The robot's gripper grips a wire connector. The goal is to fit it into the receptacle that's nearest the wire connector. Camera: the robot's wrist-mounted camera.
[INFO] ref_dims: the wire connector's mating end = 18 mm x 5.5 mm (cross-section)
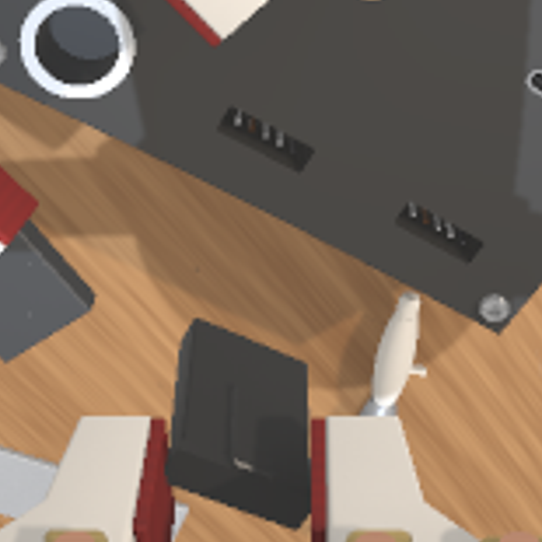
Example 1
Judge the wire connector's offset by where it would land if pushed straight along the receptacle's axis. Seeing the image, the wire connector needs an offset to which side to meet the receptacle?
The right
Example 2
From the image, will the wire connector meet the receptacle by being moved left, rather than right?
No
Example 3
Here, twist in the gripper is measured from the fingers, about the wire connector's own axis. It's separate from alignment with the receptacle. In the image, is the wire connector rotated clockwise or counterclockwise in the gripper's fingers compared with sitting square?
clockwise
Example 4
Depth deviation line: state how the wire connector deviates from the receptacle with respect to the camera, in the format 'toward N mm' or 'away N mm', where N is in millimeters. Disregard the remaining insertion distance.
away 4.0 mm
